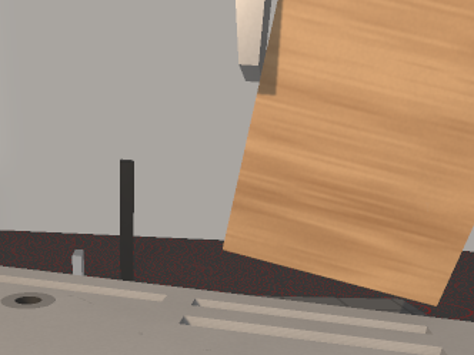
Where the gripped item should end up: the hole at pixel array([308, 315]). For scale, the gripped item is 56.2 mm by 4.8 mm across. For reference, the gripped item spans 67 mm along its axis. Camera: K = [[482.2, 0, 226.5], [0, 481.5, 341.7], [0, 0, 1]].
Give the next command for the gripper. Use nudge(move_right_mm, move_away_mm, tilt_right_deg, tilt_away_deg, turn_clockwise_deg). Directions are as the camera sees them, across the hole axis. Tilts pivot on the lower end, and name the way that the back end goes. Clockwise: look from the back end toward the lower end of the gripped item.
nudge(-3.0, -13.4, -9, 3, -1)
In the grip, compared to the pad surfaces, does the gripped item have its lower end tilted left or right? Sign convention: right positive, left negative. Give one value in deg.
-8.3
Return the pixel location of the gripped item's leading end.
(327, 275)
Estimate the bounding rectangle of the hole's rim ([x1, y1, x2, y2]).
[190, 298, 433, 334]
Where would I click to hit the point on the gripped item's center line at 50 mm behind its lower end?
(400, 57)
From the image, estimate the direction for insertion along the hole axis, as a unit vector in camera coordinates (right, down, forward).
[-0.08, 0.92, 0.39]
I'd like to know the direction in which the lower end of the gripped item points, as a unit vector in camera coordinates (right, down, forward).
[-0.21, 0.86, 0.46]
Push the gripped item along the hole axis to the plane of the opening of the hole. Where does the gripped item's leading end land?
(323, 301)
